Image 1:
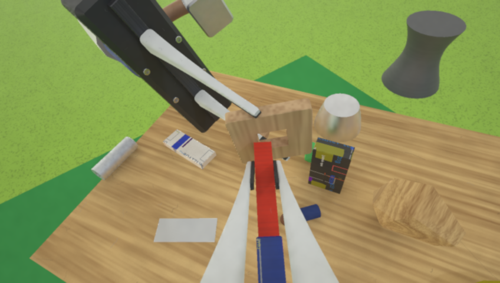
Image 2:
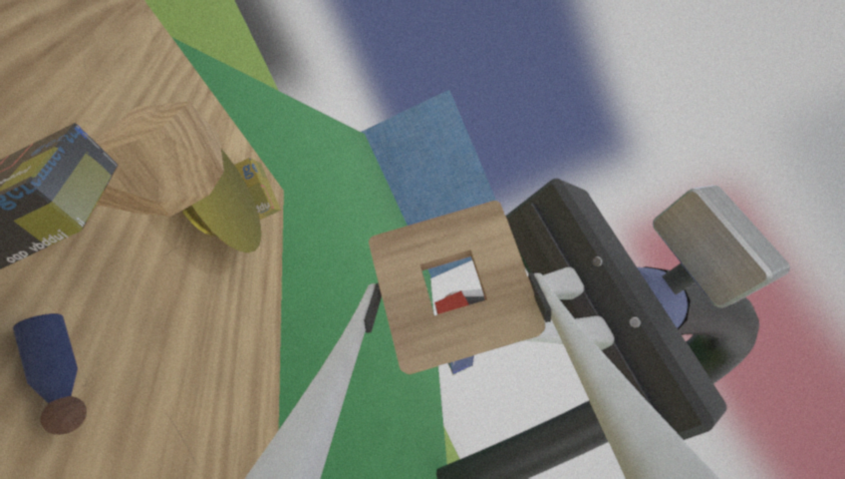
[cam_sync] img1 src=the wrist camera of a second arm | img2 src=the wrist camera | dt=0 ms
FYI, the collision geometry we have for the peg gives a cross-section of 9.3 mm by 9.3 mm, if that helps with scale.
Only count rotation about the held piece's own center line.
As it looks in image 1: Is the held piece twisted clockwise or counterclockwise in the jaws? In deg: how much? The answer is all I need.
13° clockwise
